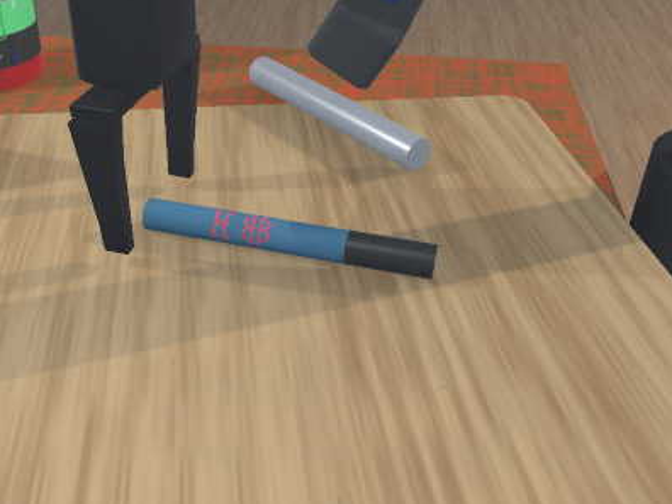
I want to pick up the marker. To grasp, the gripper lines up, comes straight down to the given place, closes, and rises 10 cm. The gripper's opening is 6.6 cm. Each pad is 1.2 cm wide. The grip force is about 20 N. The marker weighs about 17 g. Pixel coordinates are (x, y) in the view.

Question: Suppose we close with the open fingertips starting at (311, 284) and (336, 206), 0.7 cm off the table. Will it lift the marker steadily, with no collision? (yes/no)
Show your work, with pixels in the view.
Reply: Way in: clear.
The fingers overlap it by 0.9 cm from their tips.
Width at the pads: 1.6 cm
Once gripped, the pads press on it head-on.
Weight: about 17 g
Center of mass: (285, 236), 1.8 cm horizontally from the middle of where it's gripped
The pads can hold that.
Answer: yes
